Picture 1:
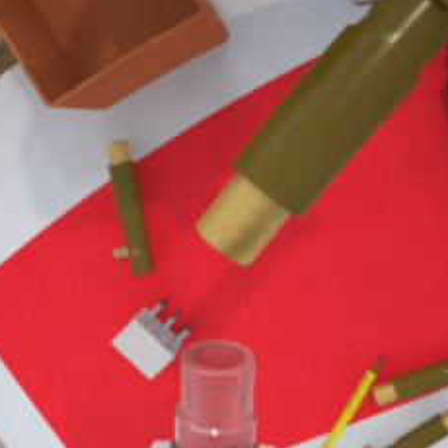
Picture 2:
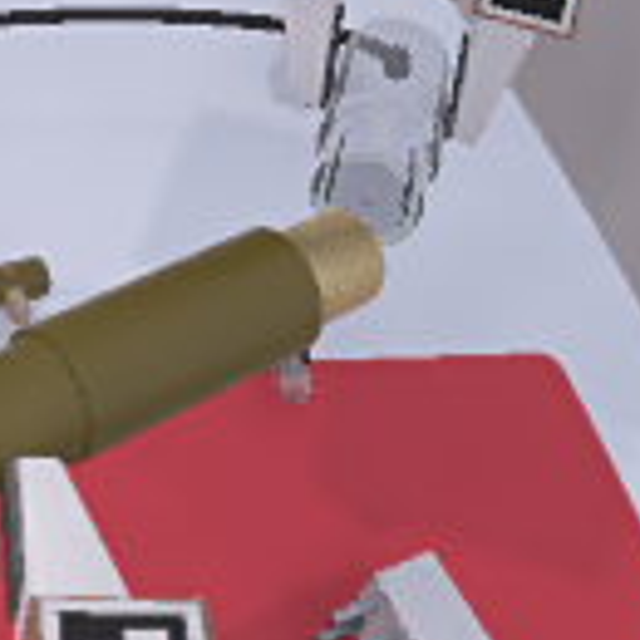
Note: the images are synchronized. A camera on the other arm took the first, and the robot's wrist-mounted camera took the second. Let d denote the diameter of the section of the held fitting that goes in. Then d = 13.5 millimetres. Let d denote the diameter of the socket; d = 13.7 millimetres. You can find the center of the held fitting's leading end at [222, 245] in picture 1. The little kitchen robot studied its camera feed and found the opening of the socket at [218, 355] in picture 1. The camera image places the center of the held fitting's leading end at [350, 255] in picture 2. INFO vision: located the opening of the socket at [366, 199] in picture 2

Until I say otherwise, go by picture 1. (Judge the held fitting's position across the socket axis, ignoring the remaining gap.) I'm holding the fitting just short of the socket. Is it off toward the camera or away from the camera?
It's off toward the camera.
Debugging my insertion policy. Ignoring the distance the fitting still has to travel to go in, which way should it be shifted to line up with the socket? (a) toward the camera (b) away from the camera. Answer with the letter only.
b
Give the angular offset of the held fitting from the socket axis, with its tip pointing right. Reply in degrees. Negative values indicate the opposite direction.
-35
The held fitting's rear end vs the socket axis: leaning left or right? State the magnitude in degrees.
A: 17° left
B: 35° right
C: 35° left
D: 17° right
B
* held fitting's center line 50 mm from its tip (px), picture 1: [378, 58]
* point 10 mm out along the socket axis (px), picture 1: [219, 318]
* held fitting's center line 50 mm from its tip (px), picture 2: [56, 393]
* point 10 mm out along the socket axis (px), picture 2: [358, 232]
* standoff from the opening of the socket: 31 mm
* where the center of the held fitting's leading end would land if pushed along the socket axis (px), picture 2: [377, 148]
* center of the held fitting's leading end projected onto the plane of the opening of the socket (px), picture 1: [217, 375]
